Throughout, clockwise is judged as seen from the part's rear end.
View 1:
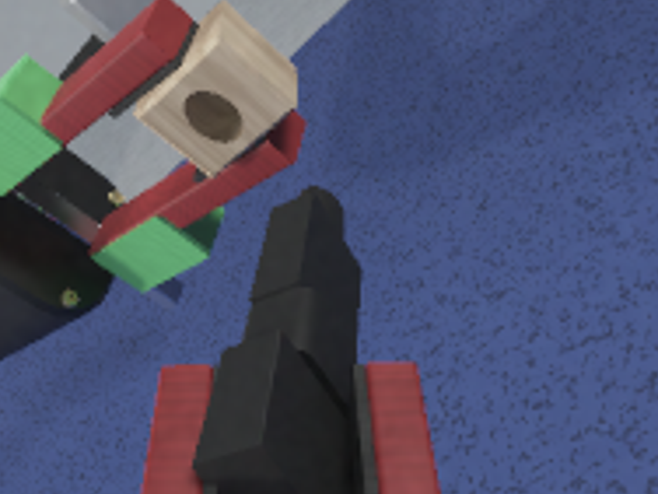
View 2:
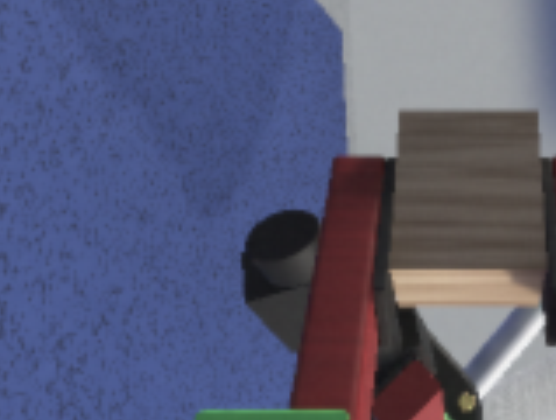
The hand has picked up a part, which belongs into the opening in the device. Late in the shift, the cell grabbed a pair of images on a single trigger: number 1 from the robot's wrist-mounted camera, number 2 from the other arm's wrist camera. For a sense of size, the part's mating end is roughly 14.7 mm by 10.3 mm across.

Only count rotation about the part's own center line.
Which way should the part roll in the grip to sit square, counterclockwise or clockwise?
clockwise
